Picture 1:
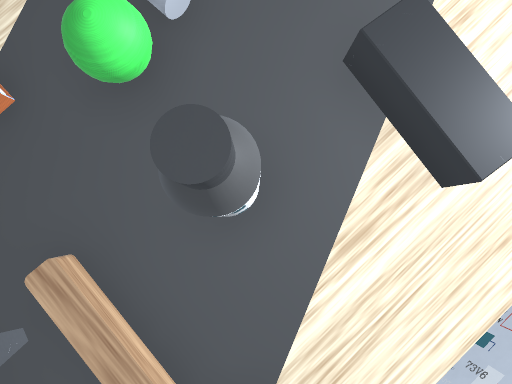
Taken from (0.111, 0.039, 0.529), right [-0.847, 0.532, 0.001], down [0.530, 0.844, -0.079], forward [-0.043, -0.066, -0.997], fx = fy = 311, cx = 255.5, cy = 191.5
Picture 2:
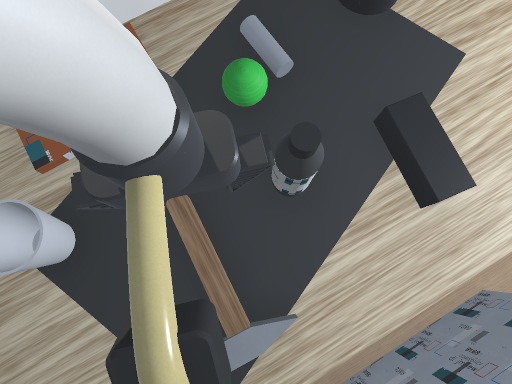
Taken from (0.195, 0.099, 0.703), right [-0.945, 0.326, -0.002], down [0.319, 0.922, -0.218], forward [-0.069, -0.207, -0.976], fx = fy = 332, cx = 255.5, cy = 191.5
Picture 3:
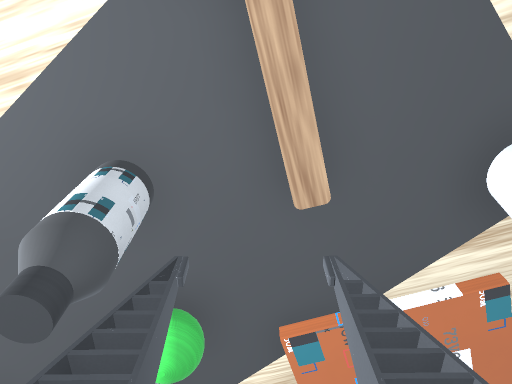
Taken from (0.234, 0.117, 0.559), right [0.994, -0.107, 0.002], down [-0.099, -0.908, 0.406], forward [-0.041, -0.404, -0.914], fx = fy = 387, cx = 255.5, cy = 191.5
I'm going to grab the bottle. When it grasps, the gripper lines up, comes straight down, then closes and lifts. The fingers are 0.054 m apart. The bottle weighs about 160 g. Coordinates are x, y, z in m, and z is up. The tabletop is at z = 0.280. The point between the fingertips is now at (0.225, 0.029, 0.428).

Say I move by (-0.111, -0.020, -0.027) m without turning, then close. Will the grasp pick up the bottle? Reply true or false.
true
